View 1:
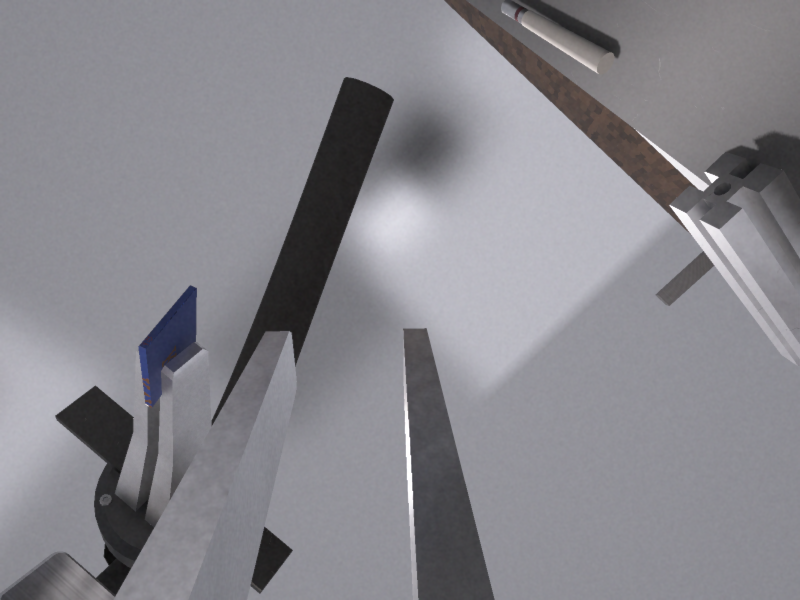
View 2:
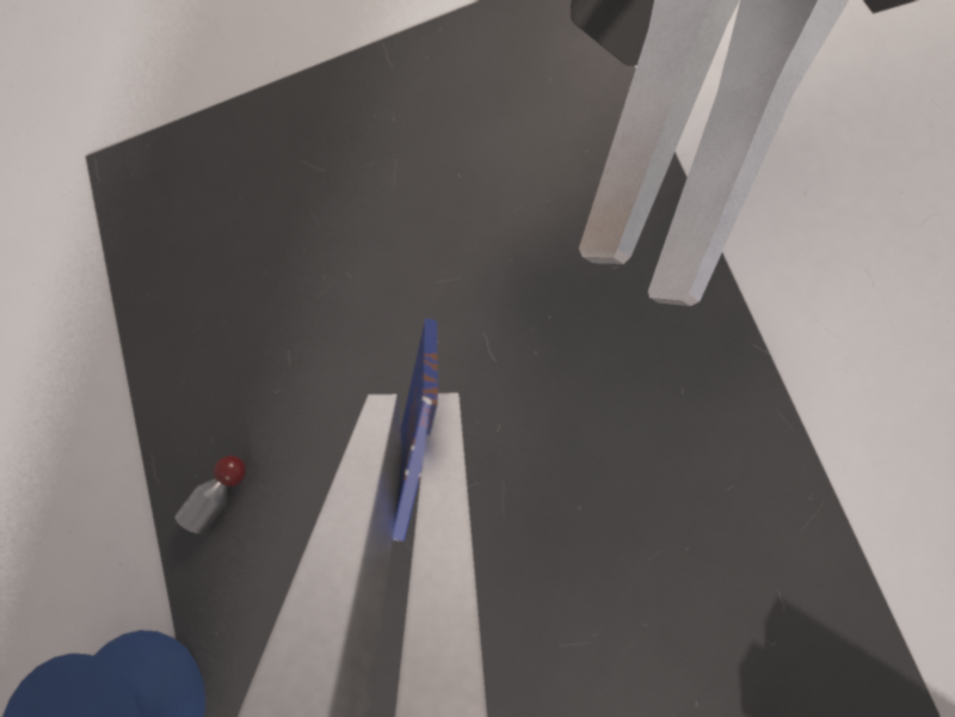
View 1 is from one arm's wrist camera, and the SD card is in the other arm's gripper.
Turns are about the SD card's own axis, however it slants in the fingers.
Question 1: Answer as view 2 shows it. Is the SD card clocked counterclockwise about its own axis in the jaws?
No

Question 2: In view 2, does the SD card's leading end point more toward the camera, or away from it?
Away

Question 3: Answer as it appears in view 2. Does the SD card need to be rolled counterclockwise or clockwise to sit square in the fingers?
Counterclockwise

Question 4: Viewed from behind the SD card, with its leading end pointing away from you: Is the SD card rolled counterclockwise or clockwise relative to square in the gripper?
Clockwise

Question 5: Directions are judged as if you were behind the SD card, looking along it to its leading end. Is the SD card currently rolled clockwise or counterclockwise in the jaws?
Clockwise
